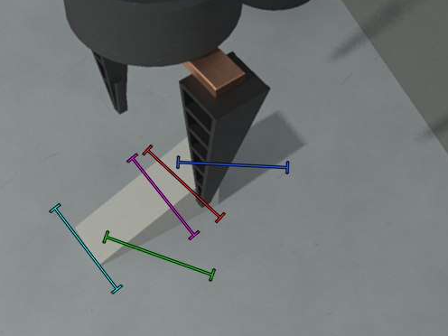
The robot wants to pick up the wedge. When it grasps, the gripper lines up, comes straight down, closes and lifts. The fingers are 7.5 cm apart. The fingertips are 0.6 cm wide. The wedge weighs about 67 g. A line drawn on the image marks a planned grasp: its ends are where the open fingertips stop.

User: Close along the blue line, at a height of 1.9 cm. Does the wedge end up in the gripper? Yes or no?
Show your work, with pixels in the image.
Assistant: Open fingertips: (178, 162) and (287, 167)
Way in: a finger hits the wedge at (177, 144).
Answer: No
